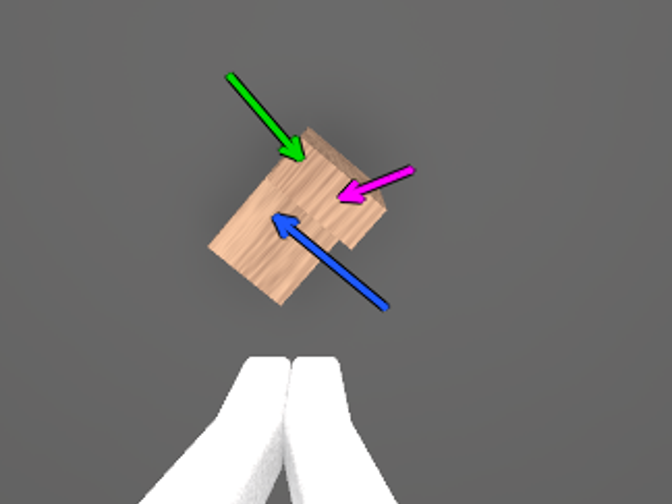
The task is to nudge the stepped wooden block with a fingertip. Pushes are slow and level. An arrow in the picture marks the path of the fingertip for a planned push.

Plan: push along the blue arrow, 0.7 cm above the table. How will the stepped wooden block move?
It slides, and turns clockwise by about 45° (seen from above).
